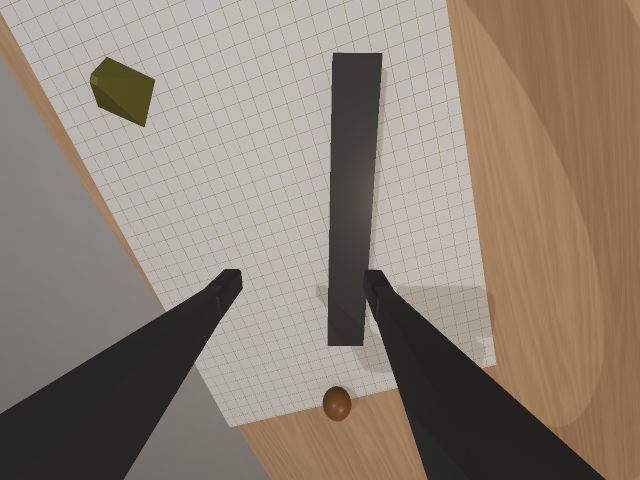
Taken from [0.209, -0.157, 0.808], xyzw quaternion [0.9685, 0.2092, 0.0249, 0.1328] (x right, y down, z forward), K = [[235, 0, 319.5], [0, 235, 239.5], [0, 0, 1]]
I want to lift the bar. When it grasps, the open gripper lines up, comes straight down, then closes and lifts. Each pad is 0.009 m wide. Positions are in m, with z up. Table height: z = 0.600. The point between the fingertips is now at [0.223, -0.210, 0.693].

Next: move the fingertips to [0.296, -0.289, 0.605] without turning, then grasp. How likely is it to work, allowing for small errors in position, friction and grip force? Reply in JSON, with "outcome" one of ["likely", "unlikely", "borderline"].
{"outcome": "likely"}

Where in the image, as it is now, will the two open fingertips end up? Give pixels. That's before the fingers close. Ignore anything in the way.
[313, 334] and [378, 335]

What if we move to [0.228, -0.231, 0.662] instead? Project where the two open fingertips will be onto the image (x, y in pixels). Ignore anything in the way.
[254, 288] and [349, 288]

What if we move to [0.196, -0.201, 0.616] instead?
[246, 217] and [324, 218]

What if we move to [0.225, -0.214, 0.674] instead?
[254, 273] and [359, 273]

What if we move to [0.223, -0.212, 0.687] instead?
[244, 278] and [360, 278]
